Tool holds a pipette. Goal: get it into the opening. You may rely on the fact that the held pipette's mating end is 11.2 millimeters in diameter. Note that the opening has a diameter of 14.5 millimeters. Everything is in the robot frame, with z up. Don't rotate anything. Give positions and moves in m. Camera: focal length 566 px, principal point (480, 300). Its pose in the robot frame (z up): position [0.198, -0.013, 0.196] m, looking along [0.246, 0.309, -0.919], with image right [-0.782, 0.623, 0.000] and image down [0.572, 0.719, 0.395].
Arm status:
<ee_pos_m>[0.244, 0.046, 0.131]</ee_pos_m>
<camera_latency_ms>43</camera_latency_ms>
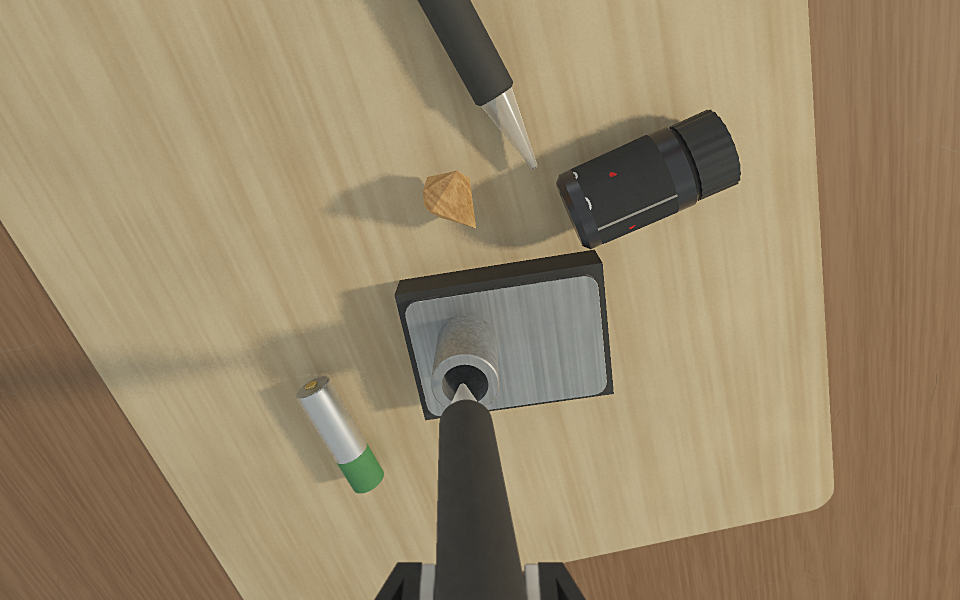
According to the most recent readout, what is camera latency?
43 ms
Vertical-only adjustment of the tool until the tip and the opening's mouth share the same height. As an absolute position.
[0.244, 0.046, 0.126]
